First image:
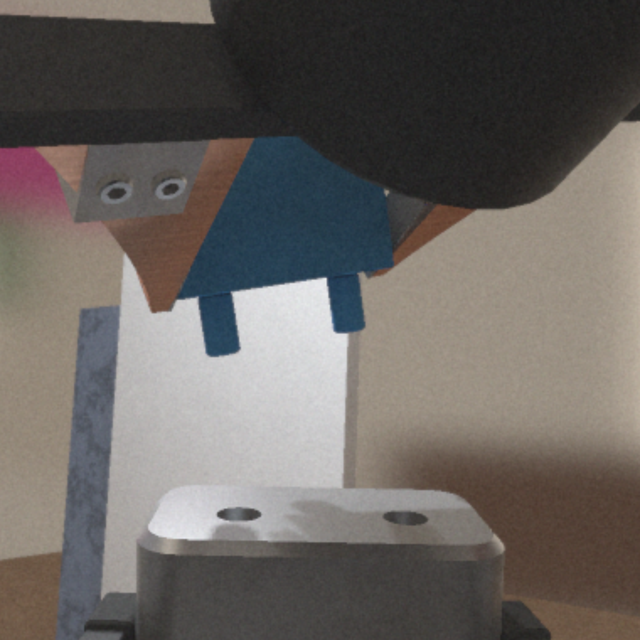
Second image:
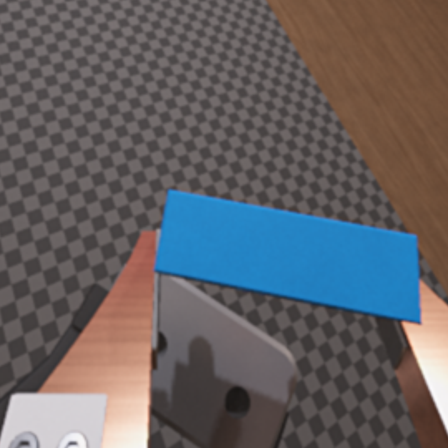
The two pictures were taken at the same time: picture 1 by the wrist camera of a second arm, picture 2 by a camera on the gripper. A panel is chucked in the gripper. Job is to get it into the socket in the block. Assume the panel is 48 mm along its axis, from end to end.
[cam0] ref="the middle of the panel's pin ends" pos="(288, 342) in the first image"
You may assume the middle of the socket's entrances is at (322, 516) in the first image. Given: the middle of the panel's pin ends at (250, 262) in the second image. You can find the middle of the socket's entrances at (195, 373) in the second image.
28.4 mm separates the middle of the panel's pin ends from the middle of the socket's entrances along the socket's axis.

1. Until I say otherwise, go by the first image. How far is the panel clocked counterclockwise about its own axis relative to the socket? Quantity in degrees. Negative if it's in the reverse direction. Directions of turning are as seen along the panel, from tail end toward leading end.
20

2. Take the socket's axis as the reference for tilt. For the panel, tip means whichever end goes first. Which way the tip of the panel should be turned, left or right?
It should be turned to the left.

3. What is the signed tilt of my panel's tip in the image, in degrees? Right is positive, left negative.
9°

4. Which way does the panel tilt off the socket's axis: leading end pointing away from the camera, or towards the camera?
away

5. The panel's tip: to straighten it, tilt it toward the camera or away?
Toward, by 2°.

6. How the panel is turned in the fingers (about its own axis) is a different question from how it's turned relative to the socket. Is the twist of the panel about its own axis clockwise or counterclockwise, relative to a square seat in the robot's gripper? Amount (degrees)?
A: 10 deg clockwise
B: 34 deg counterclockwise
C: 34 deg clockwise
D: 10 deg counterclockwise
A

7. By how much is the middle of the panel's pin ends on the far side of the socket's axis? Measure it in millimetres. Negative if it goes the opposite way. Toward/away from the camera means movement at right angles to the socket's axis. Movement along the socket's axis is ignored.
32

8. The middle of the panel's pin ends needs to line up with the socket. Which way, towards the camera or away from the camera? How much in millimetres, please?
32 mm towards
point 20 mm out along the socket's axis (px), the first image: (325, 405)
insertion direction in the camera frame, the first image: [-0.03, 1.00, 0.08]
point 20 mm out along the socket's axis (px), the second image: (210, 392)
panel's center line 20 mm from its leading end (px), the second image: (262, 259)
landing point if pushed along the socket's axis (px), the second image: (225, 260)
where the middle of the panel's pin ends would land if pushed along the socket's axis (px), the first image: (285, 469)
